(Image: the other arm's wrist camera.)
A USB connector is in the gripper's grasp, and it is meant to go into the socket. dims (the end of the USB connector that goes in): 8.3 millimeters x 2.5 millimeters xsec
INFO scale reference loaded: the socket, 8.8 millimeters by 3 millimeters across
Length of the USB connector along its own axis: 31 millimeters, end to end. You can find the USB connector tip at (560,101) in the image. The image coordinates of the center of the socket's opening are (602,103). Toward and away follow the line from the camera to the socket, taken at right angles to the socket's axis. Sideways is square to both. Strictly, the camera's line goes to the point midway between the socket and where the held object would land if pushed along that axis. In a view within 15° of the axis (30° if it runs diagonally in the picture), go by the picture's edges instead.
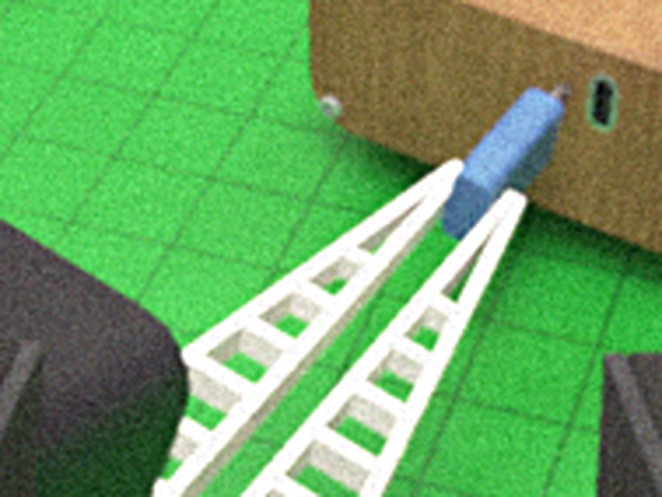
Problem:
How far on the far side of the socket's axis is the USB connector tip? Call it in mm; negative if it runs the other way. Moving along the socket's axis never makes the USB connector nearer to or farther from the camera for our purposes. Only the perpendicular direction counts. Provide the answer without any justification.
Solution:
3
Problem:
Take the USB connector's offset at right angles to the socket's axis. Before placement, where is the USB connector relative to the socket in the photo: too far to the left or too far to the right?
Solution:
It's too far to the left.
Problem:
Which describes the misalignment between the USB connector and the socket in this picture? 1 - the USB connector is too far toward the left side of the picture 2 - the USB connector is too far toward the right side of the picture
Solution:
1
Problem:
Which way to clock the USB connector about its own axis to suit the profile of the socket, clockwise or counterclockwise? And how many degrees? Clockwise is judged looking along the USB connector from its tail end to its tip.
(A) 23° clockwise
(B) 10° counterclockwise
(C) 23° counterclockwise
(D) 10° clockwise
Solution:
B
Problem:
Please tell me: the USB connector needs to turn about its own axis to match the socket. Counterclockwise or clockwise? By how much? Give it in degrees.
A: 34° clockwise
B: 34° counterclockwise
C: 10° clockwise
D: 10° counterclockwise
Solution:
D
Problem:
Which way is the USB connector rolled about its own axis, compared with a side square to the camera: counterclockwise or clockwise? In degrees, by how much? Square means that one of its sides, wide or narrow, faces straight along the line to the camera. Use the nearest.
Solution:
18° counterclockwise
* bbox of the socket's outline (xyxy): [592, 79, 612, 125]
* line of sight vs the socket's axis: 43°
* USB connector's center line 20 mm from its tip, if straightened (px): (498,171)
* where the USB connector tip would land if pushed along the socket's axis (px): (568,91)
